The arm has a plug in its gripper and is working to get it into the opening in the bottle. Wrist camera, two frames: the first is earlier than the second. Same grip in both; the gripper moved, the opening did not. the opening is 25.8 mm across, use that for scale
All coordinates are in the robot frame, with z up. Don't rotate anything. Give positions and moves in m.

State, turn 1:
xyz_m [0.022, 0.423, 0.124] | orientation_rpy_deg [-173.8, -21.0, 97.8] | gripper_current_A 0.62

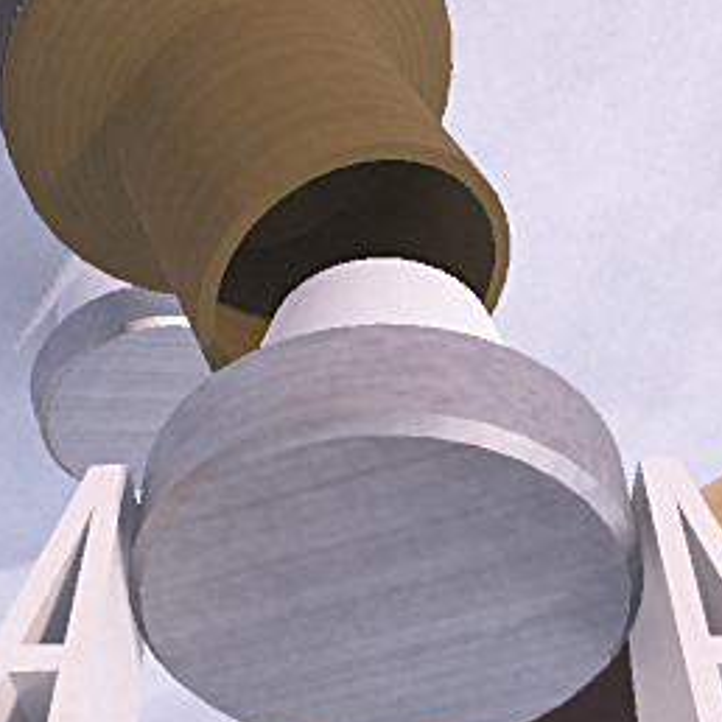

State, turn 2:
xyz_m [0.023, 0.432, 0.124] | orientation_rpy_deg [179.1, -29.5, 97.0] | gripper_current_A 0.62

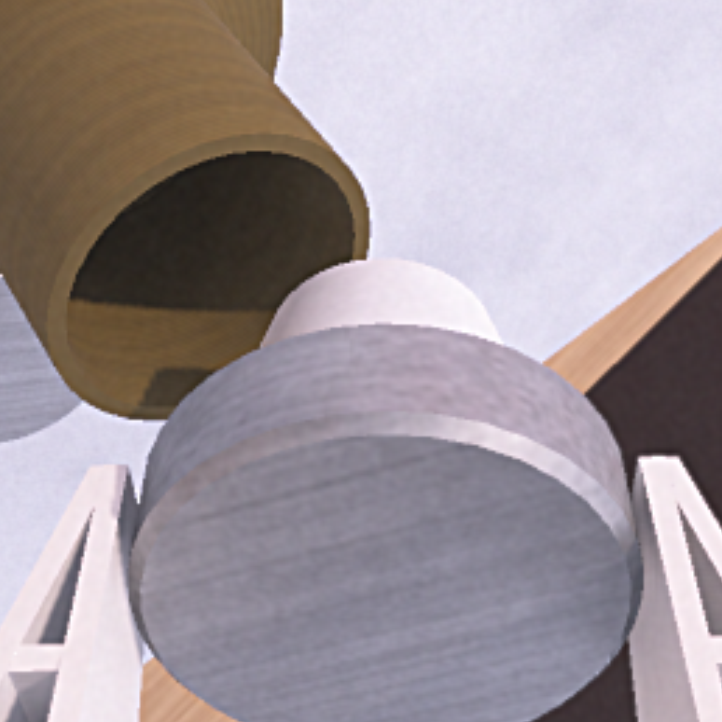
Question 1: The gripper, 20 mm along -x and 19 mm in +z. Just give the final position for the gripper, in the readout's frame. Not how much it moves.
[0.003, 0.432, 0.143]

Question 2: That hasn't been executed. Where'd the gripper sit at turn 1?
[0.022, 0.423, 0.124]
